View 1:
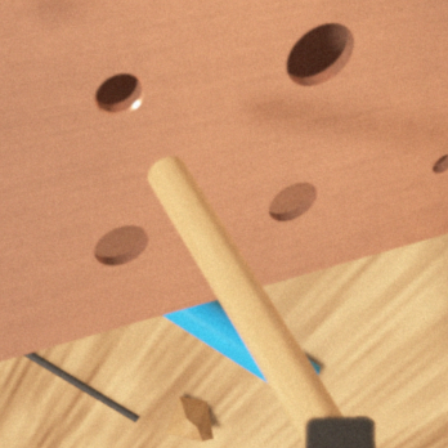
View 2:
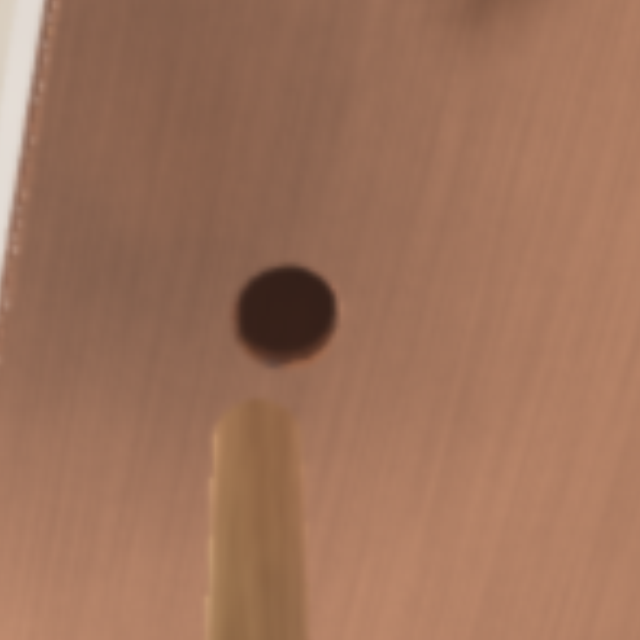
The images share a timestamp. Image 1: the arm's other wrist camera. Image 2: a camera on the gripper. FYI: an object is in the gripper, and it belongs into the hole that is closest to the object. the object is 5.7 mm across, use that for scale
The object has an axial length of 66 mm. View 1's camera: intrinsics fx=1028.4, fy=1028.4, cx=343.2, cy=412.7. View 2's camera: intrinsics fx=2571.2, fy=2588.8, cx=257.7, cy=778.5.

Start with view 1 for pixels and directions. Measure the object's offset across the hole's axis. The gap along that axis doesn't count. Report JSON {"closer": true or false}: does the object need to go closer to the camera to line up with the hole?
{"closer": false}
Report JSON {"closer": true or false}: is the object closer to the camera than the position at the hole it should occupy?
{"closer": true}
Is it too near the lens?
Yes
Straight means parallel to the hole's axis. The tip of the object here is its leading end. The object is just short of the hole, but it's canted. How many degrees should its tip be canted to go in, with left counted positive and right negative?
-2°
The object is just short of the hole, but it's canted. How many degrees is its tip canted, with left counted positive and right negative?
+2°
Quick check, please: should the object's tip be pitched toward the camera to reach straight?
Yes
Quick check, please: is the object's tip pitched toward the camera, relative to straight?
No
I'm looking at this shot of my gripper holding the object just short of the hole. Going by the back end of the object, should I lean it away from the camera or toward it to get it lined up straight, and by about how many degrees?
Away from the camera, 4°
